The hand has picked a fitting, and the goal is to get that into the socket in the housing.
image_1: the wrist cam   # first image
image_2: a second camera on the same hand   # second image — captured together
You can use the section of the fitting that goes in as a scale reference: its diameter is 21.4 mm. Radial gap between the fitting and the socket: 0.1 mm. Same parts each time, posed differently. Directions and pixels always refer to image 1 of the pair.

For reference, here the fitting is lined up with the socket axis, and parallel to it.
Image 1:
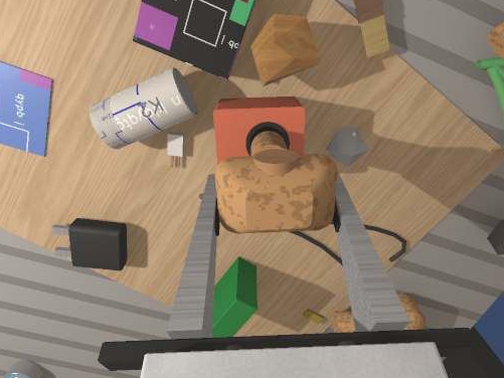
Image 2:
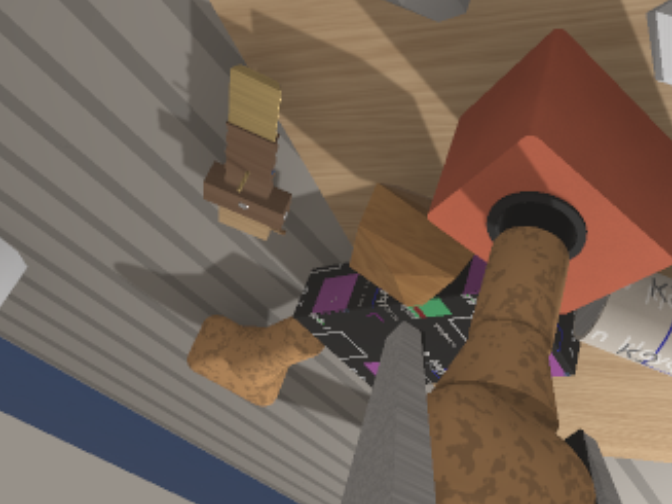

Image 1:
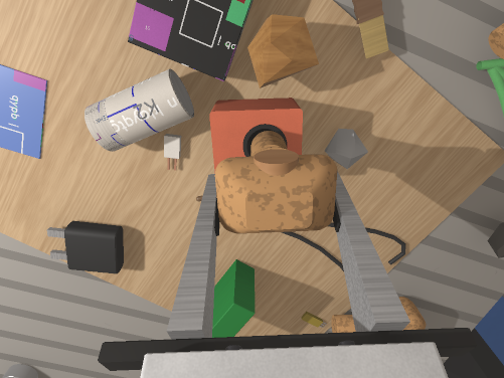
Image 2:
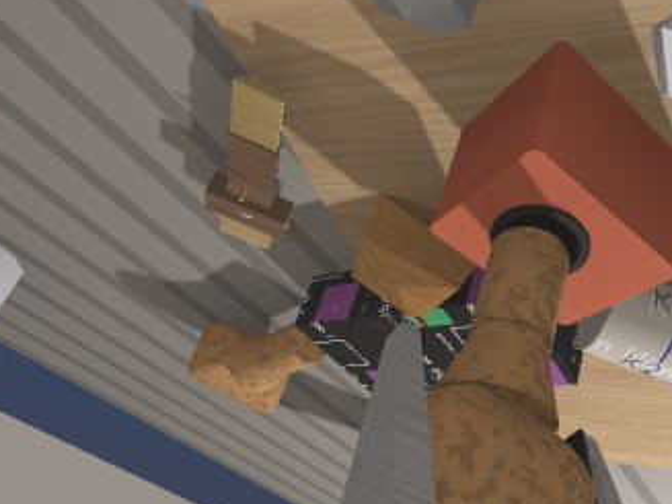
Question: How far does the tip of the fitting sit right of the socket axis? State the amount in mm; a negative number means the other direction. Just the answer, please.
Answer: 2
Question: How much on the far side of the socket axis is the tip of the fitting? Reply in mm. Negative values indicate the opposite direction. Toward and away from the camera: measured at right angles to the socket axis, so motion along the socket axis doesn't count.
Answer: 0
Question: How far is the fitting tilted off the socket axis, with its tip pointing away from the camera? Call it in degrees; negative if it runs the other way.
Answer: 0
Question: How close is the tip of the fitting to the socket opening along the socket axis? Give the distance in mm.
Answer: 4 mm

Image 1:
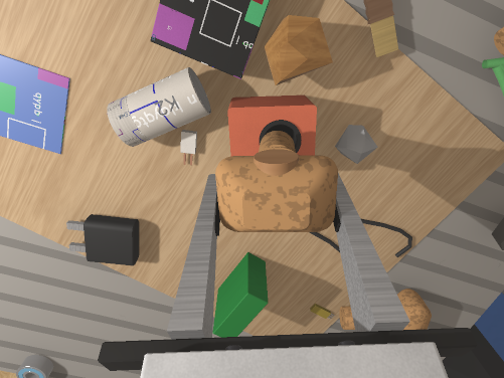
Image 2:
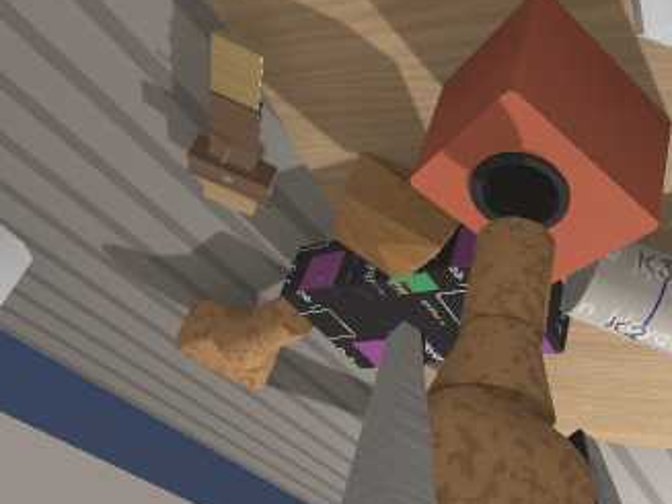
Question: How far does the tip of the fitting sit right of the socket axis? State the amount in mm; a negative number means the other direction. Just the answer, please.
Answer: -3
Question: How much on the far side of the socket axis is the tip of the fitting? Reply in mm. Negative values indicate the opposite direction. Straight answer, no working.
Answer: -1
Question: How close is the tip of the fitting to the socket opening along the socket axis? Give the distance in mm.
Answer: 14 mm

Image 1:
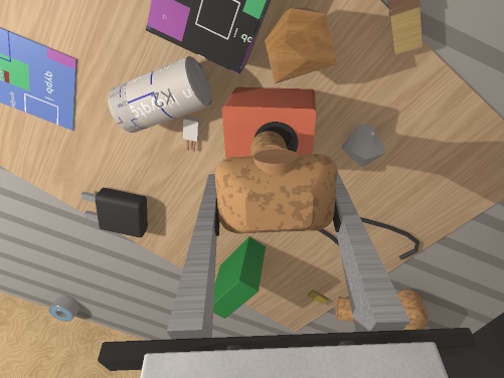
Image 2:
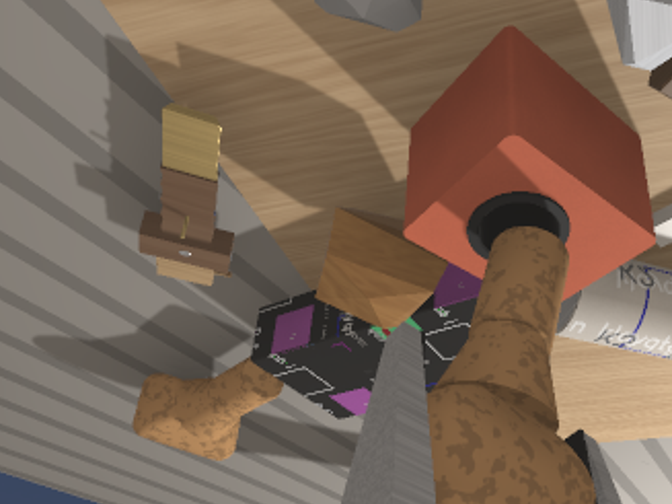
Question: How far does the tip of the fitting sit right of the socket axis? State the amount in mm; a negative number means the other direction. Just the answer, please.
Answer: -4
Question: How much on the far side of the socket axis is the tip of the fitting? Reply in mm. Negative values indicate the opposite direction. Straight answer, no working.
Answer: 1
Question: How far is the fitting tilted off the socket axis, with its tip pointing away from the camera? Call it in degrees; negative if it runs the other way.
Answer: 10
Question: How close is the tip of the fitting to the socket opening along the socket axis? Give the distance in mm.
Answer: 5 mm

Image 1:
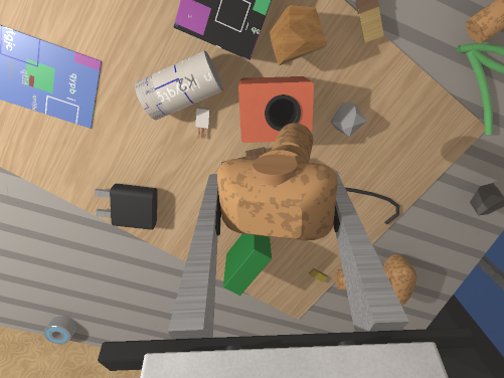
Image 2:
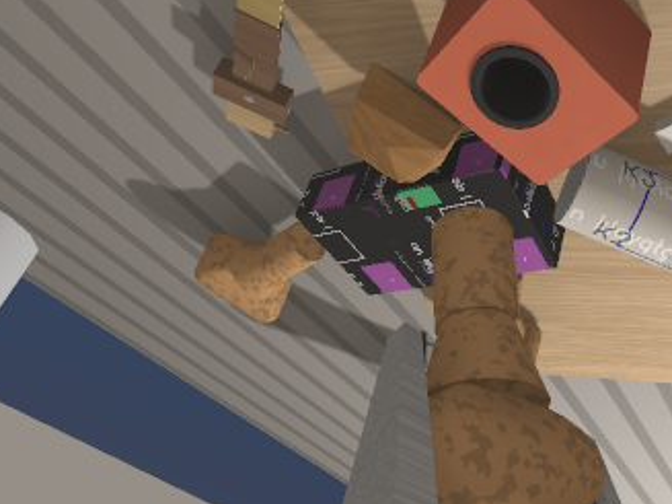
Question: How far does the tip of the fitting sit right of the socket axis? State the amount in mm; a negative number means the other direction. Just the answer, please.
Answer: 2
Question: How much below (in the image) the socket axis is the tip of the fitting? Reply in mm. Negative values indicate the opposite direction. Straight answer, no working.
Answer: 3
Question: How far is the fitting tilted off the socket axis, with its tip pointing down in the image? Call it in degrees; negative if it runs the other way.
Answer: -7
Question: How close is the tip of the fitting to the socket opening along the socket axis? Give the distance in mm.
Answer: 60 mm
